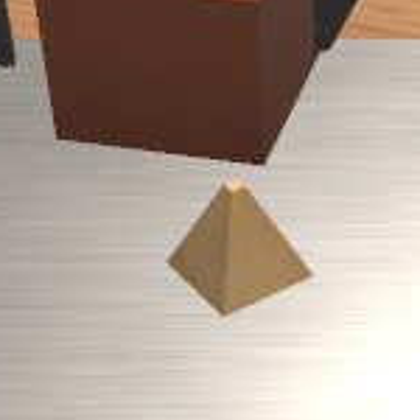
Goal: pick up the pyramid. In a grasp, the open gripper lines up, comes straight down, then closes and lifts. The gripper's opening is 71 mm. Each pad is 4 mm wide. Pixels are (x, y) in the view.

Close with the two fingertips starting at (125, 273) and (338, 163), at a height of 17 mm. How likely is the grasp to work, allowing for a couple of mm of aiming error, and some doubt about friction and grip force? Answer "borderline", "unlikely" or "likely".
likely
